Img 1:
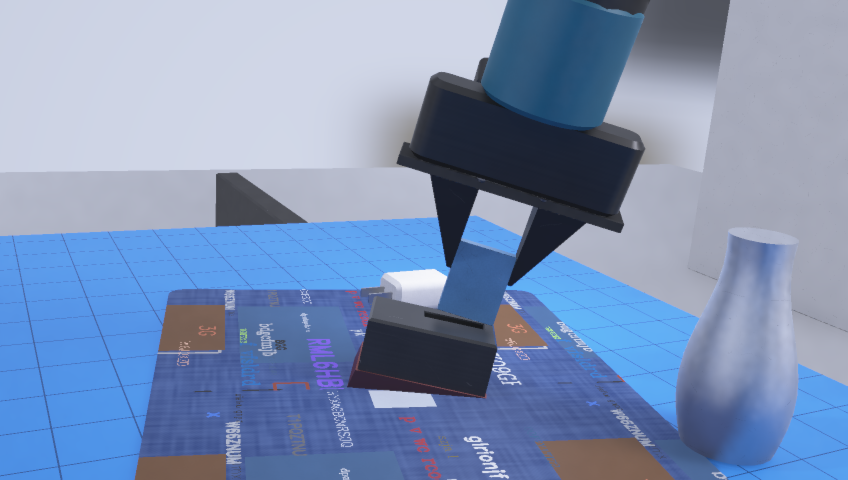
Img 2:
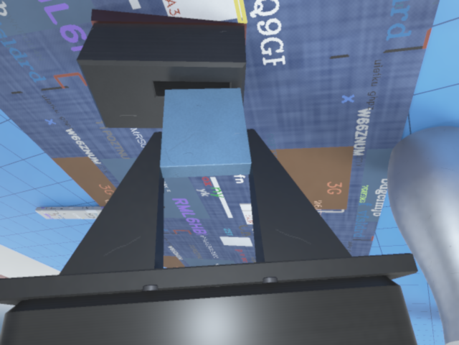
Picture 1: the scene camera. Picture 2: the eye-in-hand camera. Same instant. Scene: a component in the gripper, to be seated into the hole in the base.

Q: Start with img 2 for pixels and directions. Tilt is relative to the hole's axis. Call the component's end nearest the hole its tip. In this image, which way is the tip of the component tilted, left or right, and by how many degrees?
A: Left, 4 degrees
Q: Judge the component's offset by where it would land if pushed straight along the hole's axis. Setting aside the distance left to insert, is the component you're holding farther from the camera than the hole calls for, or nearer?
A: Nearer
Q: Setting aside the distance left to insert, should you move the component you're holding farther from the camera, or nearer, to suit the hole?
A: Farther
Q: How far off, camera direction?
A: 1.3 mm too close to the camera.
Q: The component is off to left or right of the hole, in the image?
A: Right
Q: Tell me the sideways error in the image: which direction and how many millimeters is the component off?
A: Right, 5.1 mm
